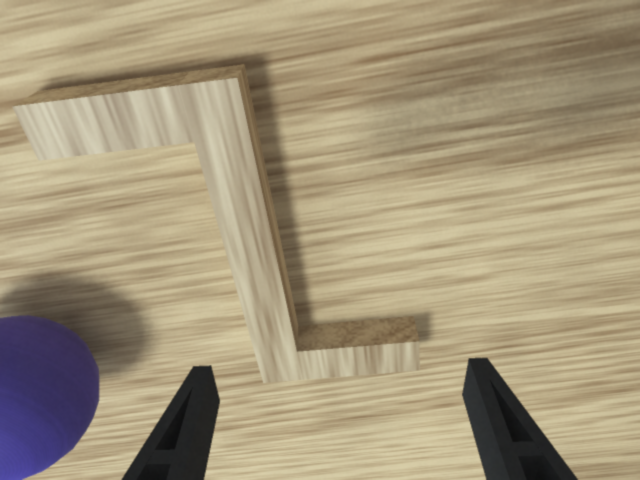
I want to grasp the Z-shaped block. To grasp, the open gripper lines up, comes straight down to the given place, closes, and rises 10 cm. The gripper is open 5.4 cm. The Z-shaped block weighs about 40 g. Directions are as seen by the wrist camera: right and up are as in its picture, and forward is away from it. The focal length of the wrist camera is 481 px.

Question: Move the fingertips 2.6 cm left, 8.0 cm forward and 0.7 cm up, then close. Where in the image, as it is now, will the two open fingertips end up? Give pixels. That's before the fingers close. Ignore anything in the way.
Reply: [193, 302] and [334, 298]

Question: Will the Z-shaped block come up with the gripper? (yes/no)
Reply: no
